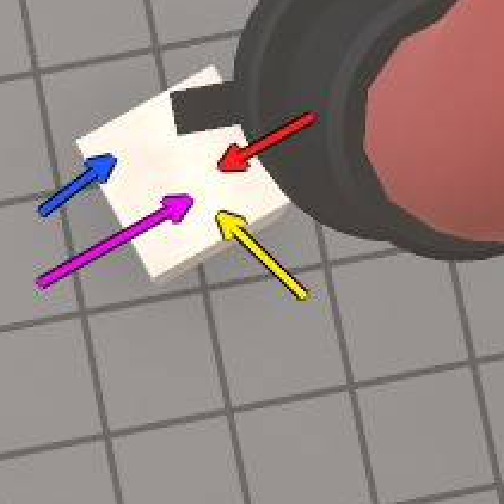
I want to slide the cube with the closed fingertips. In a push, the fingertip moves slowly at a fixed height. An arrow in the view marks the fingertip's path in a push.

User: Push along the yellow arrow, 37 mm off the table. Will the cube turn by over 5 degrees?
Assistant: No
